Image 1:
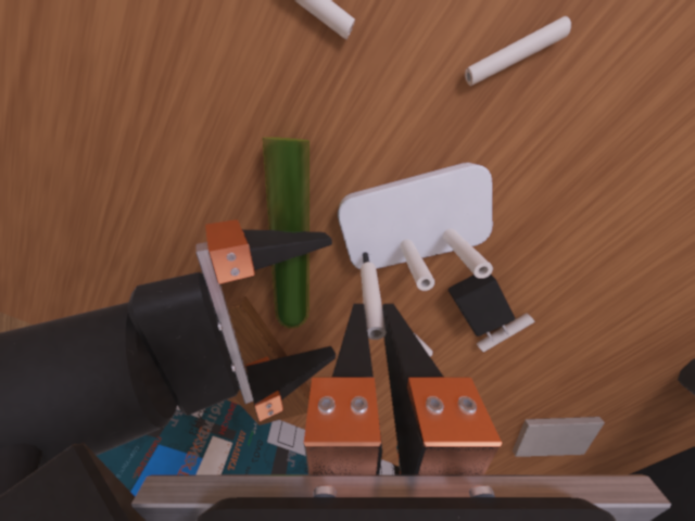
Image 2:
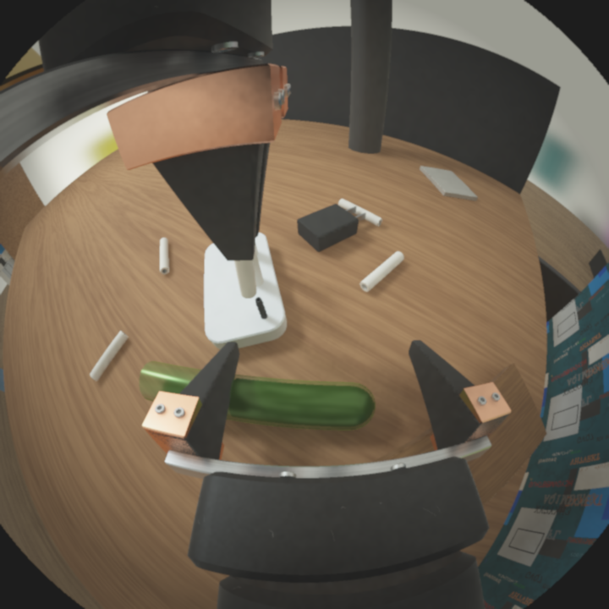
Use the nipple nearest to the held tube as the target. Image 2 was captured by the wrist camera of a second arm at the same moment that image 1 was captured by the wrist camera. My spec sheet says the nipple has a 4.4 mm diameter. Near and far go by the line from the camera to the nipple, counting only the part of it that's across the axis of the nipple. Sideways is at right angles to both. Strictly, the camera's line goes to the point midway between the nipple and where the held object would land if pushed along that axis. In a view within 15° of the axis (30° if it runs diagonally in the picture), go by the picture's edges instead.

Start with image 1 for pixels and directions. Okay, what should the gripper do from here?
Swing the held tube's rear end 7° closer to the camera, pivoting on its leading end. Move the held tube 1 mm left and 4 mm farther from the camera. Then guide it straight on.
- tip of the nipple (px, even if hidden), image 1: (367, 267)
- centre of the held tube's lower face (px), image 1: (368, 268)
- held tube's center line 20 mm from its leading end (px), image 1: (370, 291)
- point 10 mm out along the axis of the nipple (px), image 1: (368, 276)
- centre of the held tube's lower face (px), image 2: (248, 292)
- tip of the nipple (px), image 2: (258, 299)
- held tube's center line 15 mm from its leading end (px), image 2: (245, 273)
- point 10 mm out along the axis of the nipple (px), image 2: (254, 288)
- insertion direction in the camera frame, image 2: [0.04, 0.54, 0.84]
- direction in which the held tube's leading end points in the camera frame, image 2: [-0.09, 0.54, 0.83]
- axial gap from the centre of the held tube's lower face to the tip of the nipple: 7 mm
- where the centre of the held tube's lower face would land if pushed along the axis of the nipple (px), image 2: (251, 299)
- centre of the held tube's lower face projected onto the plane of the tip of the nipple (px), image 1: (367, 262)
